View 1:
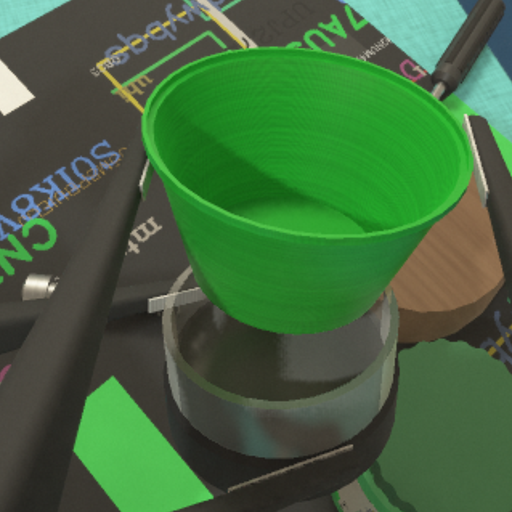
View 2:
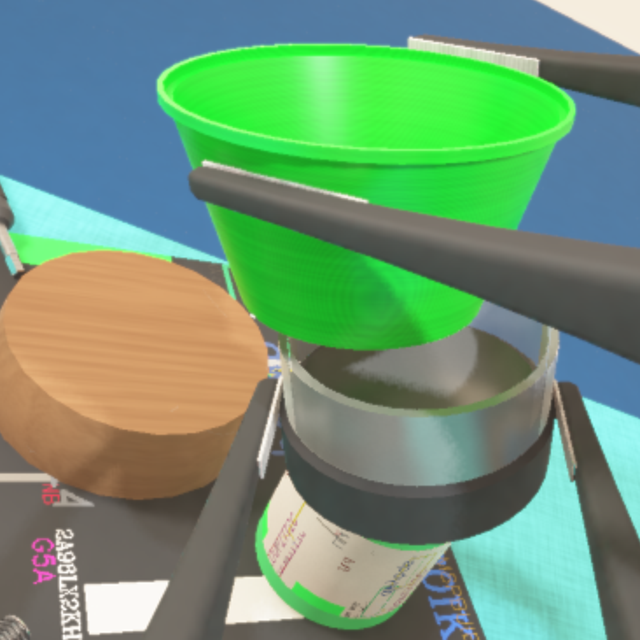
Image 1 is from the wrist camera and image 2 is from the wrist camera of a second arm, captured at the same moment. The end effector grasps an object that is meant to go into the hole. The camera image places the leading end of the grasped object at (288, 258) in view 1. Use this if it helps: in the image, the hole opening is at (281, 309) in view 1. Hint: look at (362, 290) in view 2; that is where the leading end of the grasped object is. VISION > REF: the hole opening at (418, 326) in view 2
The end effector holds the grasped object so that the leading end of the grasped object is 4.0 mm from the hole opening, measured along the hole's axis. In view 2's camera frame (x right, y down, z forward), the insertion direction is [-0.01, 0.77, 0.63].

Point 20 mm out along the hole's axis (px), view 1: (280, 248)
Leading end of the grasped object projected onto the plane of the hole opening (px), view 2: (363, 306)

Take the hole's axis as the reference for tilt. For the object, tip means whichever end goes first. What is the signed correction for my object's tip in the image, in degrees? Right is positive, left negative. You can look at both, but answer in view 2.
3°

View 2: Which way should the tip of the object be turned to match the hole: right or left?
Right
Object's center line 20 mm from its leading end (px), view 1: (298, 198)

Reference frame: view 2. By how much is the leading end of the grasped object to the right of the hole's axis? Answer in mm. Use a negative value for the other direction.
-11.6

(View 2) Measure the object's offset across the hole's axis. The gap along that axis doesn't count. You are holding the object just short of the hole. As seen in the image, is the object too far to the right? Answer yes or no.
No
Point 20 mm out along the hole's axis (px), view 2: (419, 240)

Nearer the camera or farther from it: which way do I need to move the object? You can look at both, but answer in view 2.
Nearer the camera.

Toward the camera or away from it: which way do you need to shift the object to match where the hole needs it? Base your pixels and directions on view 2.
Toward
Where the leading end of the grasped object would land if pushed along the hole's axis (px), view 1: (288, 270)
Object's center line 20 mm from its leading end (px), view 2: (366, 198)

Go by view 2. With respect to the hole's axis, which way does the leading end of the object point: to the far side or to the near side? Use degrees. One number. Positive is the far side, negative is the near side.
-6

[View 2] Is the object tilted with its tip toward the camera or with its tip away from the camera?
It's tilted 6° with its tip toward the camera.
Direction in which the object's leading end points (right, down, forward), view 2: [-0.07, 0.84, 0.54]
